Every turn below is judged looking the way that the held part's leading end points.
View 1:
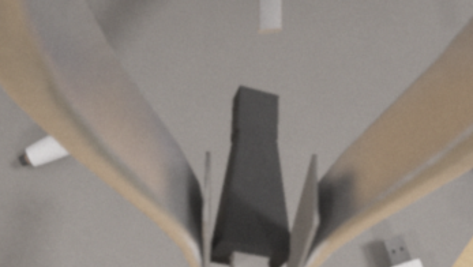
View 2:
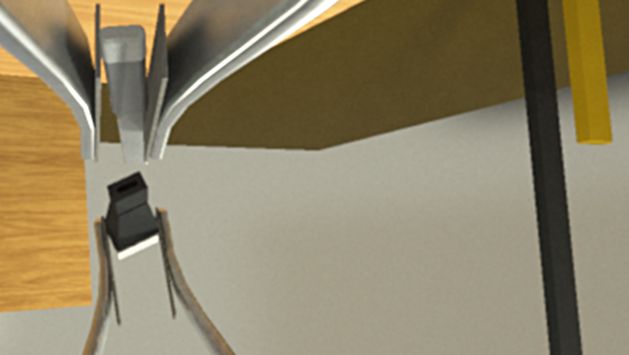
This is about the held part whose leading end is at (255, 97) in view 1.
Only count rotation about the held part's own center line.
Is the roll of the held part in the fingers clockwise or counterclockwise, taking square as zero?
clockwise
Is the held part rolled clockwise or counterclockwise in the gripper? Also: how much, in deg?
17 degrees clockwise
